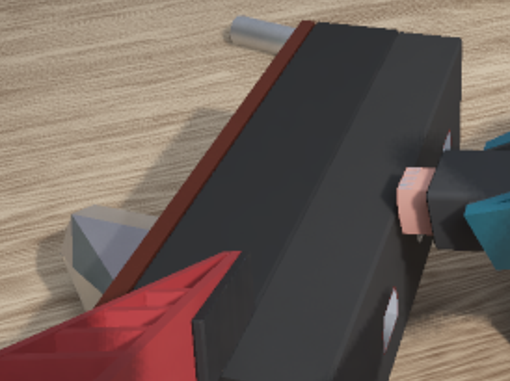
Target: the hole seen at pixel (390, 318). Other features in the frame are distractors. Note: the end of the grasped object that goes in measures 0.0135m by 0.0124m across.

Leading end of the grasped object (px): (405, 197)
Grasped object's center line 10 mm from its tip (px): (442, 199)
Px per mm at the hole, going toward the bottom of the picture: 3.8
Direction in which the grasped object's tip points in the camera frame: [-0.95, -0.03, 0.30]
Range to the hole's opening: 21.0 cm
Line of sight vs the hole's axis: 79 degrees
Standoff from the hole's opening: 1.1 mm
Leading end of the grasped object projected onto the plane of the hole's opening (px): (400, 197)
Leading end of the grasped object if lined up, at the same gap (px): (394, 318)
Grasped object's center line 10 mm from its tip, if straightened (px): (443, 203)

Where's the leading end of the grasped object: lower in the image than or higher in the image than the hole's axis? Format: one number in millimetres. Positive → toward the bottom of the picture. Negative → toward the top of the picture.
-31.4

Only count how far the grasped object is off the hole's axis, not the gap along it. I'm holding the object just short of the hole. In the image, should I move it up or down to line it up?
down

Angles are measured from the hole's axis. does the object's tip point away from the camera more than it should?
yes

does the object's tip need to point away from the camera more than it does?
no

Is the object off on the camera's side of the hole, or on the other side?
the camera's side

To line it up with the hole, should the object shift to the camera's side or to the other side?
the other side

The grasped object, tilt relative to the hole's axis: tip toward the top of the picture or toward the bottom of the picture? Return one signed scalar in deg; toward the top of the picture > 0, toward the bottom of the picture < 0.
-5

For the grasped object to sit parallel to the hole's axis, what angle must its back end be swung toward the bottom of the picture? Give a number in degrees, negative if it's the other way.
5

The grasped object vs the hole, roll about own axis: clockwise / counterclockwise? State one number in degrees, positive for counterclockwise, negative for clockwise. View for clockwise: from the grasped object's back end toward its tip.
-2
